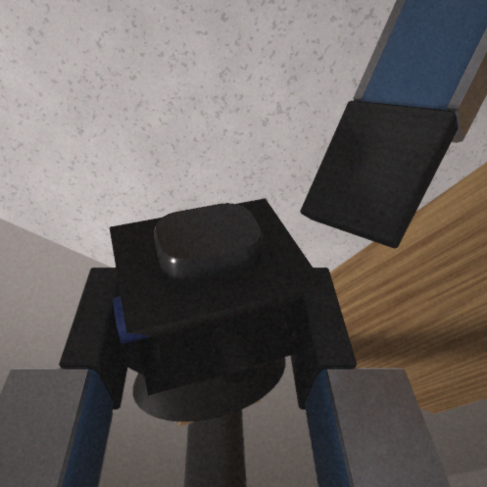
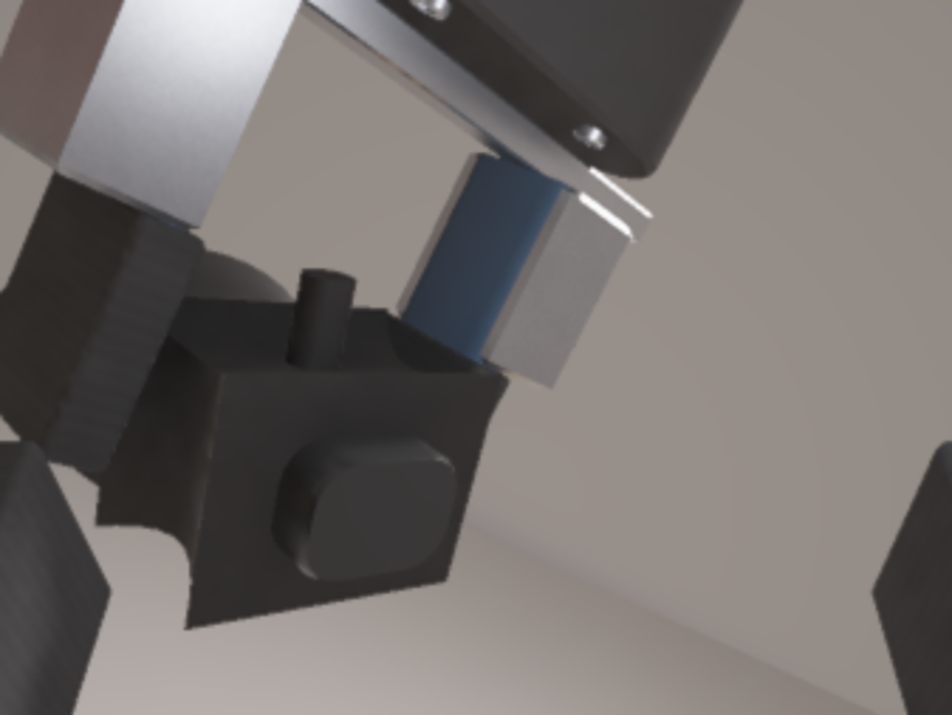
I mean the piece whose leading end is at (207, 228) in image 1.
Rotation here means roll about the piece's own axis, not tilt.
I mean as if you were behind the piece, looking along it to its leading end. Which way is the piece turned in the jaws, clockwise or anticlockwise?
Clockwise
